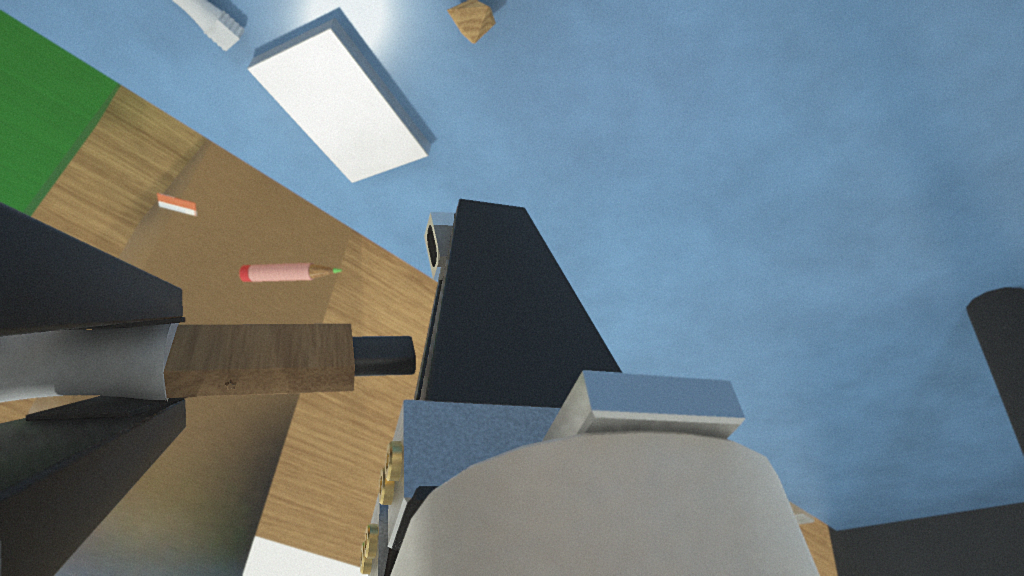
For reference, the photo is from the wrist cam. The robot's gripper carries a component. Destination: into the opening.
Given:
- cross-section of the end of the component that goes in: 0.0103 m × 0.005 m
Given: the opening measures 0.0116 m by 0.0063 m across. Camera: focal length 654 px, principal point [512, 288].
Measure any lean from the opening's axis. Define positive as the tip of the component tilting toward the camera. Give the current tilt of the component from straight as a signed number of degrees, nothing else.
4
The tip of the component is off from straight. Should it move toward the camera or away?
away
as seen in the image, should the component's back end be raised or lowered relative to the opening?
it should be lowered.
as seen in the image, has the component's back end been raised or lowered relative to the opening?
it's been raised.
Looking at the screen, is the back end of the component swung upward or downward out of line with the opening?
upward
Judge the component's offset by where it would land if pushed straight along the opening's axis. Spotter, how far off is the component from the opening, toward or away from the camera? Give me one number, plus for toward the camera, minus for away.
+23.4 mm
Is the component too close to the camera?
Yes.
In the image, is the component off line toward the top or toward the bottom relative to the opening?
Toward the bottom
